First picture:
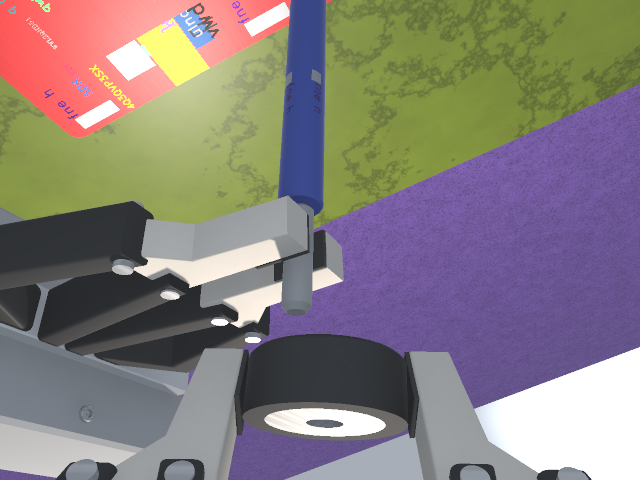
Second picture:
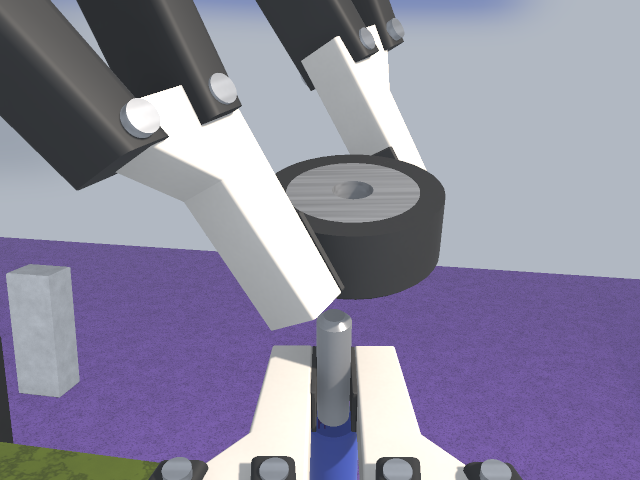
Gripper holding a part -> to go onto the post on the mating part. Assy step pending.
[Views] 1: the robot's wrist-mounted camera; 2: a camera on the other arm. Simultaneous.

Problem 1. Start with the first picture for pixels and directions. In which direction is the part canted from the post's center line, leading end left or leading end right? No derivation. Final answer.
right
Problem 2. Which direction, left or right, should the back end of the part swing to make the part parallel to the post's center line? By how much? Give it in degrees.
2 degrees right
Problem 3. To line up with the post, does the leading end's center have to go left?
yes
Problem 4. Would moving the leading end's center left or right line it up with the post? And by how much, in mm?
7.1 mm left
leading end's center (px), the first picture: [327, 360]
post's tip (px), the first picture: [296, 312]
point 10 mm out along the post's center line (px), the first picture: [294, 355]
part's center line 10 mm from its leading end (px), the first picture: [325, 408]
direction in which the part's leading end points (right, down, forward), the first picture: [0.05, -0.86, 0.51]
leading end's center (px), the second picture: [352, 250]
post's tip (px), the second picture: [334, 315]
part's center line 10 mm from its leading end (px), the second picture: [352, 204]
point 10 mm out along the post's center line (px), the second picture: [334, 271]
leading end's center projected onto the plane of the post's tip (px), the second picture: [350, 296]
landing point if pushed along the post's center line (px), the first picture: [327, 312]
